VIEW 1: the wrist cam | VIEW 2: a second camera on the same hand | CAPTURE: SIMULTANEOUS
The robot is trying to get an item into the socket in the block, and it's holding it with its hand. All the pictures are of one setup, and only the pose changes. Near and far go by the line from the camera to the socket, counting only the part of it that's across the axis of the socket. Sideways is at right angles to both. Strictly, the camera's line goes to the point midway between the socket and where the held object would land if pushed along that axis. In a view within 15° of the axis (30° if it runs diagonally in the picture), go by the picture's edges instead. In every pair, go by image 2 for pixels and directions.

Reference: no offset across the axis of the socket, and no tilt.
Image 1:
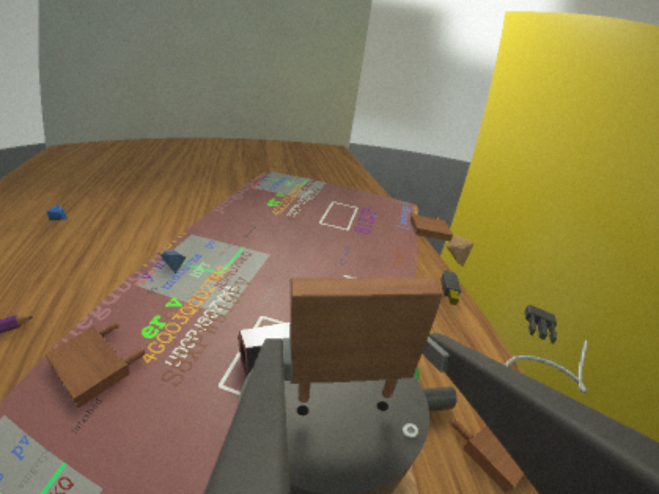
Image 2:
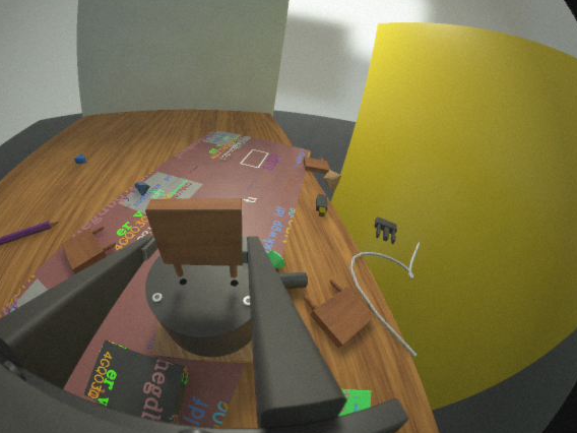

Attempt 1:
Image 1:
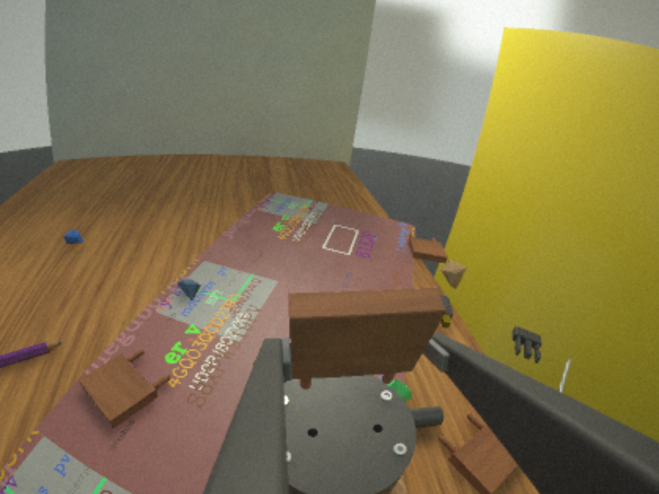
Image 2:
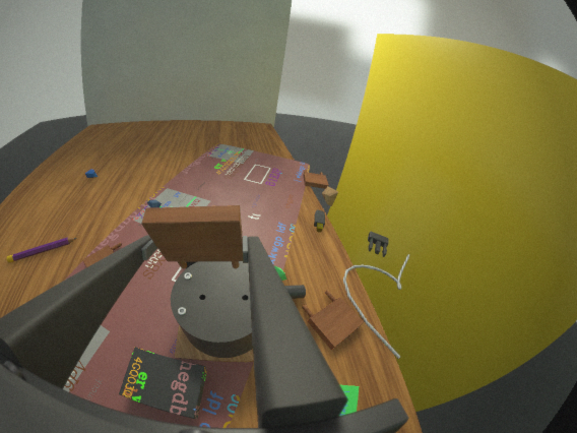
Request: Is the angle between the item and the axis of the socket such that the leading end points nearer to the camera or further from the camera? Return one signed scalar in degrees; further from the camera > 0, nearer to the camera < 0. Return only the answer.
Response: 13
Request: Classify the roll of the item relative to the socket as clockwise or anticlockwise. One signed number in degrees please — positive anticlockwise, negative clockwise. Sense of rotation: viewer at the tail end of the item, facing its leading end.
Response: 0
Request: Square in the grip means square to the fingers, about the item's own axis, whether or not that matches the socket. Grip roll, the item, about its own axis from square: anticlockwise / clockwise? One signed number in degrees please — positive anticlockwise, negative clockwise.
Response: 0
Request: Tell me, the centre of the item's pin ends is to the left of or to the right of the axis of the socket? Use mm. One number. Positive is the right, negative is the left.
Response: -6.1

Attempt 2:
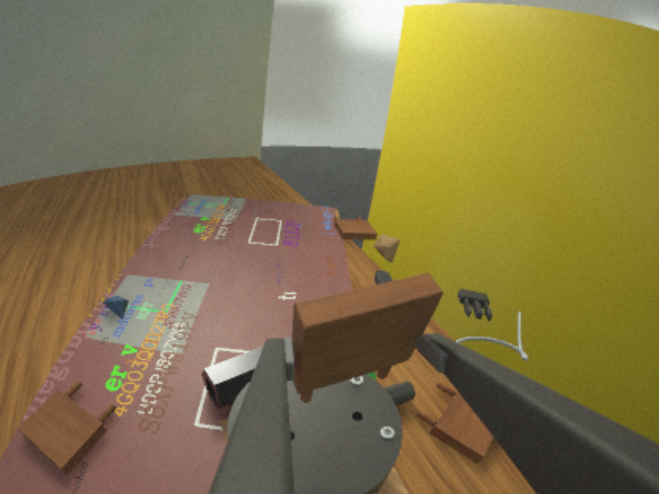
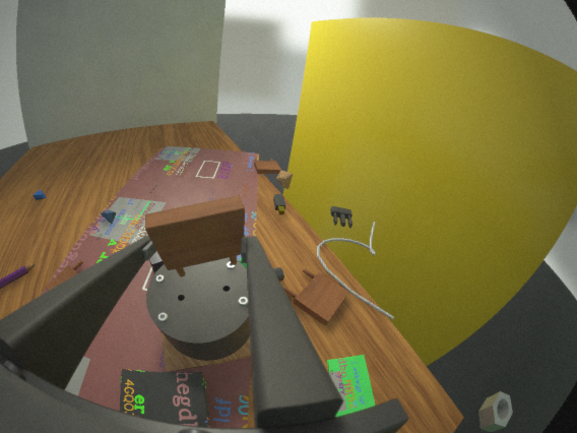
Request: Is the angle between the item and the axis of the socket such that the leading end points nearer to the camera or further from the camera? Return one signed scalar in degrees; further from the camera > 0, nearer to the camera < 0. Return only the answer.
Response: 11
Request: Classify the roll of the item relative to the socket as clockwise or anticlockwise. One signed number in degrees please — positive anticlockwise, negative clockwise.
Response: 0
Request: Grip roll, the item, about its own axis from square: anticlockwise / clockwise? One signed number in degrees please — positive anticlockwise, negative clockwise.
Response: 16
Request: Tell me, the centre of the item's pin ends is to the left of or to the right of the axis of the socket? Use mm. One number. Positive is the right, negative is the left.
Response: 6.8

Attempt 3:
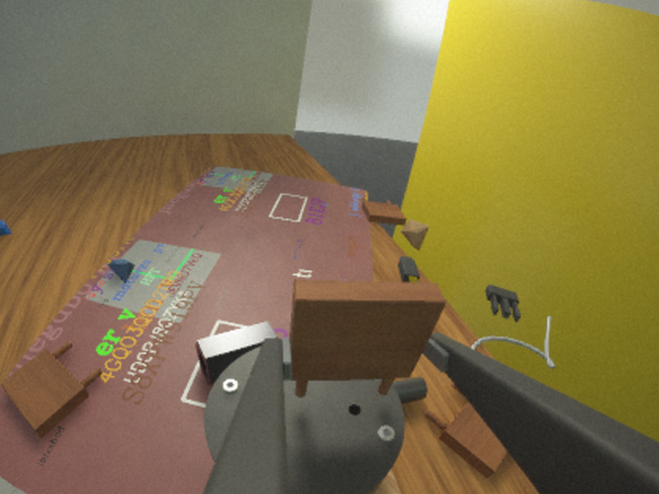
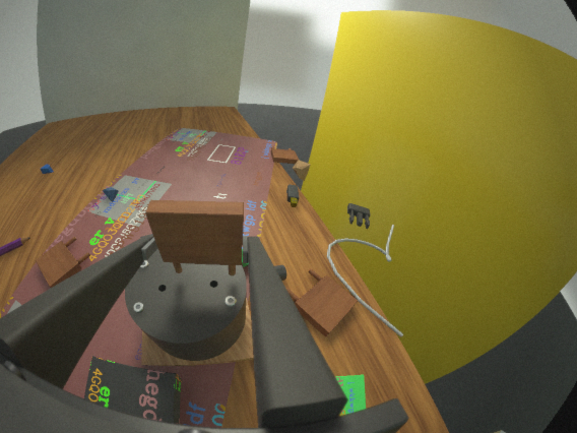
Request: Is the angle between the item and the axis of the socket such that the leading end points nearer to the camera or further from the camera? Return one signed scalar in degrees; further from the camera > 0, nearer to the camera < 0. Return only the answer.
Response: 3
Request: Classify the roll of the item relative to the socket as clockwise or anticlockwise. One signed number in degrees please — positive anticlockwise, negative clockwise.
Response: -9
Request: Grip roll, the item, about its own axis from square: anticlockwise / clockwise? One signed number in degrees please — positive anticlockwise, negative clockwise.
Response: 0
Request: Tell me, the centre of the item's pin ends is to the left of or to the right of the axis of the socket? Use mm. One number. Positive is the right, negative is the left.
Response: 13.3

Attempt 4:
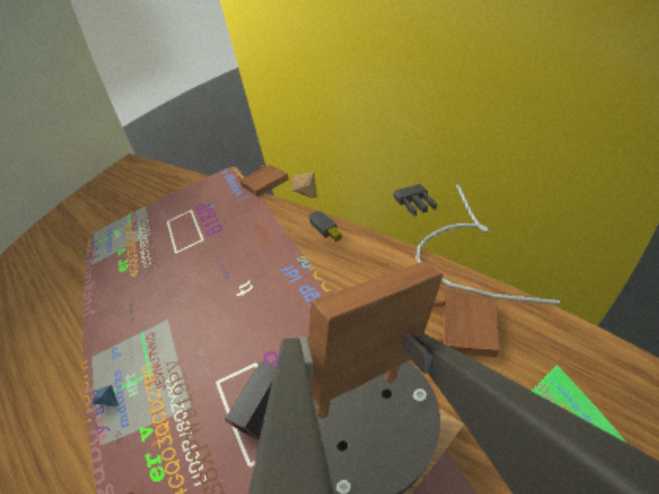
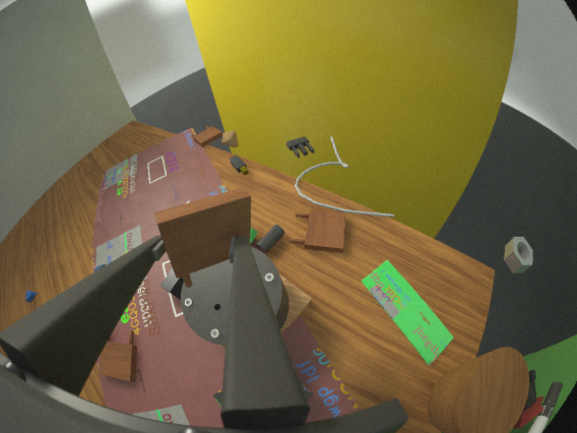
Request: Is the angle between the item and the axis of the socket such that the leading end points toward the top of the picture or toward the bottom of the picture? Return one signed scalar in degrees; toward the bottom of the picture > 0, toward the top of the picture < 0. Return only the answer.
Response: 15
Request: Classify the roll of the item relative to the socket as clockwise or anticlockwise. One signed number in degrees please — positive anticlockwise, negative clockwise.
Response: -15
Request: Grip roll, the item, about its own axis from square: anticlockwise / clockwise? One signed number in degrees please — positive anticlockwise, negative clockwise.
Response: 27
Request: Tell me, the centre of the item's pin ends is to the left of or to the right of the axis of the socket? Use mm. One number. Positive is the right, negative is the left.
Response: -0.3
